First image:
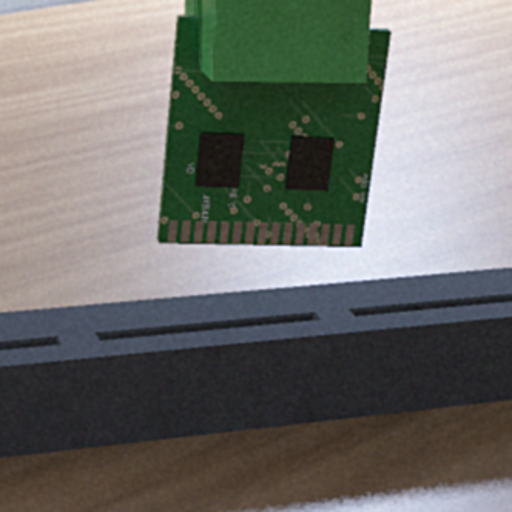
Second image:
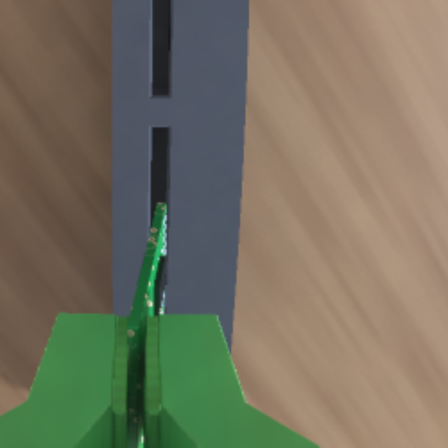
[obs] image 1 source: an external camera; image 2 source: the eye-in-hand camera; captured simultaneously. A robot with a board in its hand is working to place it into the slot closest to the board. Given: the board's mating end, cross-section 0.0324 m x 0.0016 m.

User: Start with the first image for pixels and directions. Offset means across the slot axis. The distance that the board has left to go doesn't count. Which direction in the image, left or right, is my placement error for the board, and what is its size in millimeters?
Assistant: Right, 8.5 mm
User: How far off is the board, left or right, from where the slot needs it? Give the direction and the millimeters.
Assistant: 8.5 mm right
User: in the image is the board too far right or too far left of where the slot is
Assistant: too far right
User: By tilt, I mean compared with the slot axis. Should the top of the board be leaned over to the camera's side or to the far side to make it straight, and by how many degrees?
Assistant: To the far side, 6 degrees.
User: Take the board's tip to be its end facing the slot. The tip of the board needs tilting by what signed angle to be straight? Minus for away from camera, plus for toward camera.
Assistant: +6°
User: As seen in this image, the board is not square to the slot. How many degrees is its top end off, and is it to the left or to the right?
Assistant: 7 degrees, to the right
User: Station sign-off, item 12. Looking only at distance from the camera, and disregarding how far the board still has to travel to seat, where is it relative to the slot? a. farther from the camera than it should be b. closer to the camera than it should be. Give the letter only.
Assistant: a
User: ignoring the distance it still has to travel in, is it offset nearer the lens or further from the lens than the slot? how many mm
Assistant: further from the lens, 1.9 mm
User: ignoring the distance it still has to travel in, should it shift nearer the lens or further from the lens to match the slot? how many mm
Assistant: nearer the lens, 1.9 mm
